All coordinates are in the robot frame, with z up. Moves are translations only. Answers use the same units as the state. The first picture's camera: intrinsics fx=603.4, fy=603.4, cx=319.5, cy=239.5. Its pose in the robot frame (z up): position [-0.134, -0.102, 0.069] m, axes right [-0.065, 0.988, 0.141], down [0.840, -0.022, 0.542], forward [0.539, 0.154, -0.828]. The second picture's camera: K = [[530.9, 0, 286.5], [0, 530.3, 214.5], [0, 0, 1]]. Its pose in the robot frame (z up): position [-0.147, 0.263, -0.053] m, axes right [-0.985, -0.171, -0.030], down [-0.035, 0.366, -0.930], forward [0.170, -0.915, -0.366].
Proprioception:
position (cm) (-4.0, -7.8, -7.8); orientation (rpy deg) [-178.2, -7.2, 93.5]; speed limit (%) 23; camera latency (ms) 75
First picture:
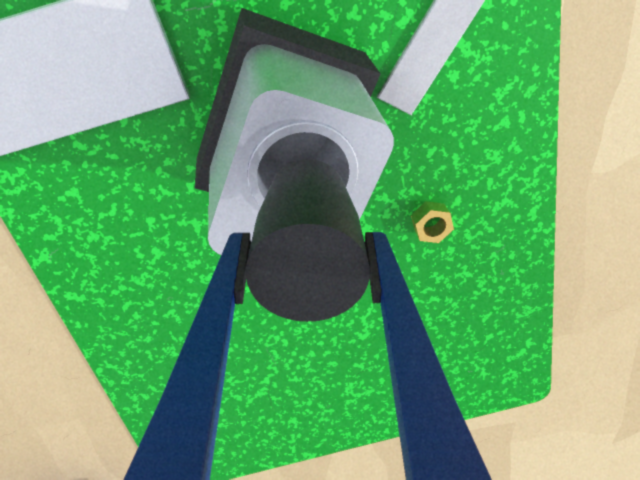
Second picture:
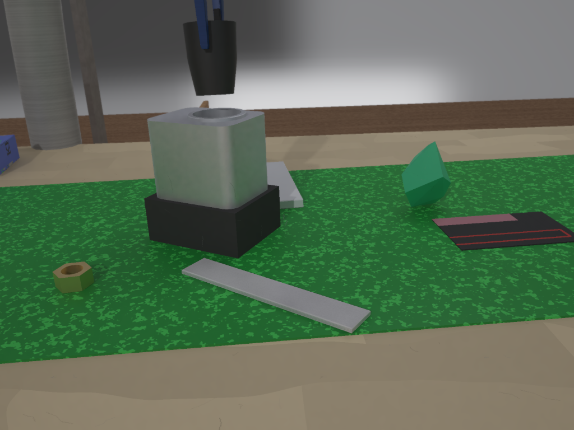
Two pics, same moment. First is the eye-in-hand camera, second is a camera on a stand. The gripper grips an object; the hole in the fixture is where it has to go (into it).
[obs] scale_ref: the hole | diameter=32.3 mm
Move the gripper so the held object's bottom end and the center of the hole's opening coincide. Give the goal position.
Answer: (-4.0, -7.8, -9.0)

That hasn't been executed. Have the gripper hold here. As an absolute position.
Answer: (-4.0, -7.8, -7.8)
